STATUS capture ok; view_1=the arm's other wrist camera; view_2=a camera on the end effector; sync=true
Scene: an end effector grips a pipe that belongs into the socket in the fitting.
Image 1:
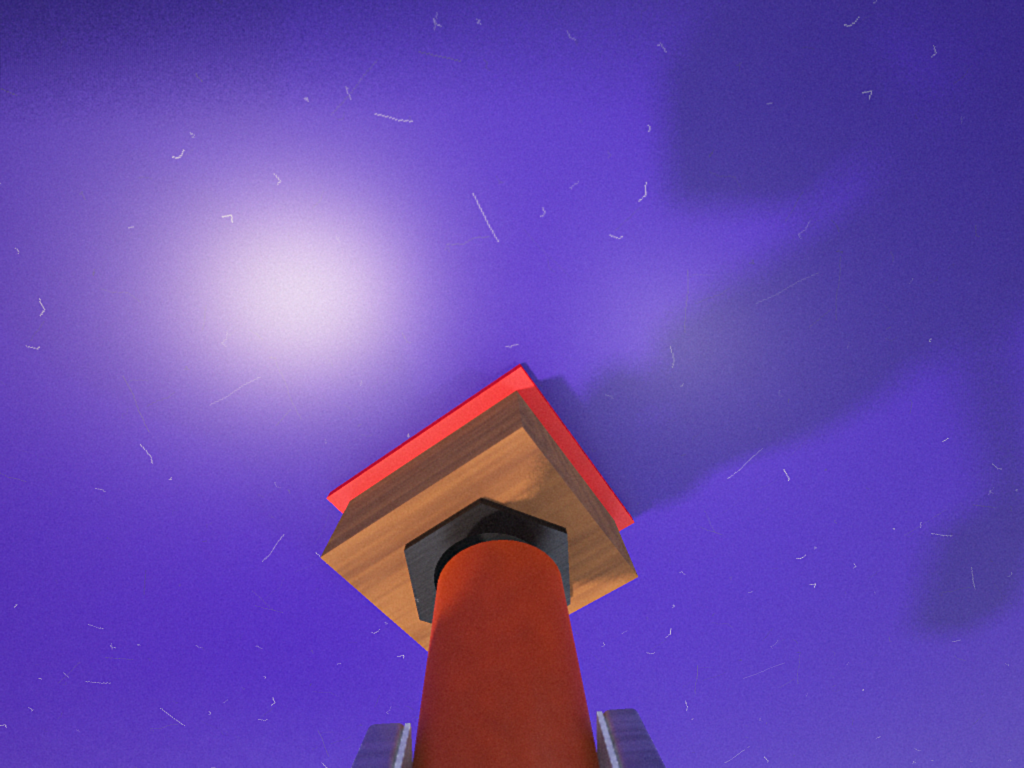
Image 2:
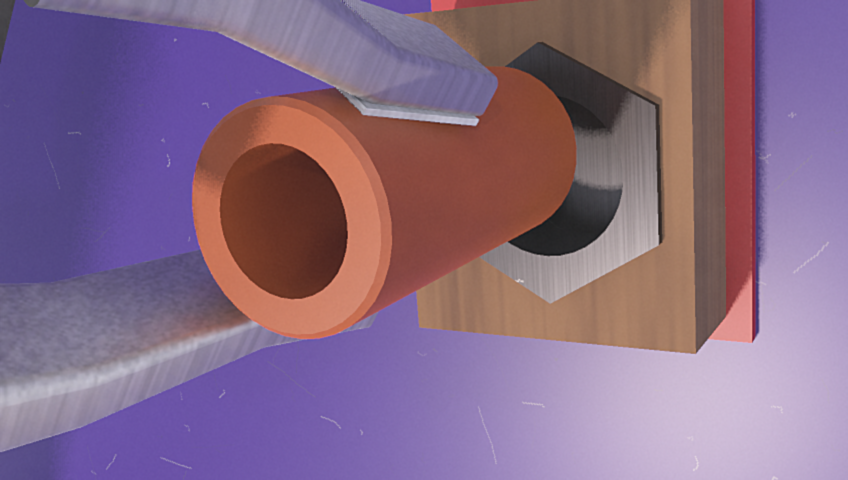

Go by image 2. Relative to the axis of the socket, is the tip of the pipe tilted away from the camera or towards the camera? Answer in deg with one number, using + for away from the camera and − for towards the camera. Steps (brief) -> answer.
If it were straight, the pipe would be seen about 27° from end-on
It's seen about 26° from end-on
Its tail end leans 27 - 26 = 1° towards the camera, so its tip points away from the camera
Final answer: 1
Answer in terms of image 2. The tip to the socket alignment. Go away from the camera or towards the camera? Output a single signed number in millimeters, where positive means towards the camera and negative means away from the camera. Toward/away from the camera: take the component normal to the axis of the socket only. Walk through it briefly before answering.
Image 2: tip at (496, 151), socket at (543, 176)
Image 1: tip at (500, 589), socket at (490, 578)
Let g be the gap along the axis, d the offset away from image 2's camera, and s the offset downward in image 2
s ≈ -8.3 mm
In image 2 it looks 7.4 mm out along the axis: 0.42 g + 0.91 d + 0.04 s = 7.4
In image 1 it looks 2.7 mm out along the axis: 0.72 g - 0.43 d + 0.55 s = 2.7
Solving: g = 11.9 mm, d = 3.0 mm
Final answer: 3.0
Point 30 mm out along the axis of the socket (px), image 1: (490, 674)
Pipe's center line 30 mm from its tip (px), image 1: (503, 705)
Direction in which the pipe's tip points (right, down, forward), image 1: [-0.05, -0.37, 0.93]
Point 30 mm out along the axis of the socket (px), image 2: (482, 200)
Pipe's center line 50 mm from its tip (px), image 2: (369, 193)
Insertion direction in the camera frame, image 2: [0.50, -0.22, 0.84]
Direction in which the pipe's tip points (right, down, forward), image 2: [0.48, -0.23, 0.85]
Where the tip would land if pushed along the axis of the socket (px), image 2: (520, 144)
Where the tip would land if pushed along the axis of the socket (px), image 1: (499, 557)
